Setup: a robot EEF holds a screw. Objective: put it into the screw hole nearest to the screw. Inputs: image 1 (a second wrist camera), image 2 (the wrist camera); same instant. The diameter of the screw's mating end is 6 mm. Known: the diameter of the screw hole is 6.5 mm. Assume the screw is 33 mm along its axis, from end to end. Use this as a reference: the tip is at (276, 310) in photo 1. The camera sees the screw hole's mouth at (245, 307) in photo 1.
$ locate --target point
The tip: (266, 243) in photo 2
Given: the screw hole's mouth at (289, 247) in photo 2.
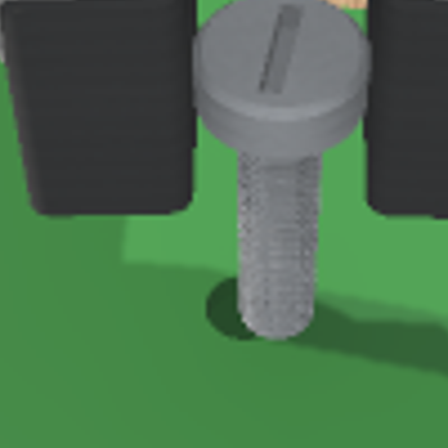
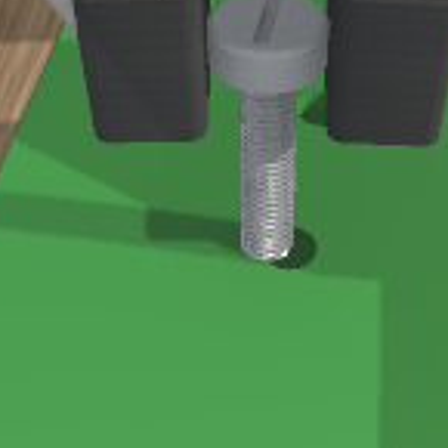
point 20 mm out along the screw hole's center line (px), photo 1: (245, 152)
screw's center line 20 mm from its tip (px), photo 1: (279, 163)
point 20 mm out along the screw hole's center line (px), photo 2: (291, 125)
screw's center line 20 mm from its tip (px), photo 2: (267, 115)
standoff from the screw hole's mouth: 0 mm
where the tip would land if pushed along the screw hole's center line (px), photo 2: (266, 244)
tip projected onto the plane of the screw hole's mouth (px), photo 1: (276, 311)

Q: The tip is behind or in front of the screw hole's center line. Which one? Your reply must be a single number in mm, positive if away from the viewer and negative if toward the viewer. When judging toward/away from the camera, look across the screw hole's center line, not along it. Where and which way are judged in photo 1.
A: 0

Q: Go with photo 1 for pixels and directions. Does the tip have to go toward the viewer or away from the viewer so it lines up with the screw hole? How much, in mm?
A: 0 mm

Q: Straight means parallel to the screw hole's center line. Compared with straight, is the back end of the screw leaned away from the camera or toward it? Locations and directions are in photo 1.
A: Toward the camera

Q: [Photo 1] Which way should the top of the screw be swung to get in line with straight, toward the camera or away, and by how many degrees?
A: Away from the camera, 2.1°

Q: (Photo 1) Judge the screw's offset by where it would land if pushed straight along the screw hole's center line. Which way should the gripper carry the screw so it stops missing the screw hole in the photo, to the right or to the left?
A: It should carry it to the left.

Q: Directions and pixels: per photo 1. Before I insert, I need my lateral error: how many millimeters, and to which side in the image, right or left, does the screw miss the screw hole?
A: 3 mm, right

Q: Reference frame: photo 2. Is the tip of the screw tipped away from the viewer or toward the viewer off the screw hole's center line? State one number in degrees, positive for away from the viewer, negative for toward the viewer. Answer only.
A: -2.1
